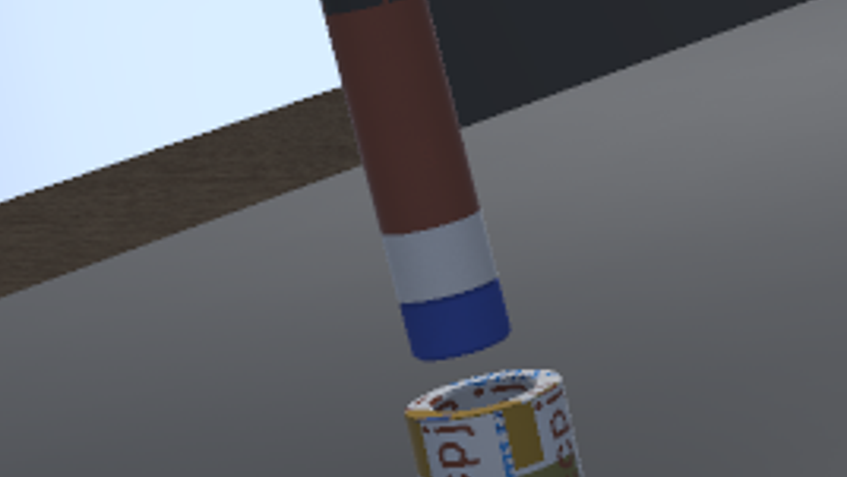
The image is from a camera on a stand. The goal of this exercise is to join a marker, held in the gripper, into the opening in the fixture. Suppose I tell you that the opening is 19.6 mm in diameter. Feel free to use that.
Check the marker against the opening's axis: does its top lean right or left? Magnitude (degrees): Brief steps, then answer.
Lower end at (463, 347)
50 mm back along its center line: (397, 91)
If it were straight, that would be at (406, 90)
The difference has a component of 9.4 px left
At about 5.53 px/mm, that's 9.4 / 5.53 = 1.7 mm
Its top leans asin(1.7 / 50) = 2° that way, so its lower end points right
Answer: 2° left
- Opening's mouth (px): (482, 393)
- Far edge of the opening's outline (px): (480, 382)
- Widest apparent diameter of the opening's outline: 104 px
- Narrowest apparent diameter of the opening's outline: 24 px
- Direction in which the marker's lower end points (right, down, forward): [0.21, 0.97, 0.15]
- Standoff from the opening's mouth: 11.5 mm
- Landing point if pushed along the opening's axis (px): (476, 405)
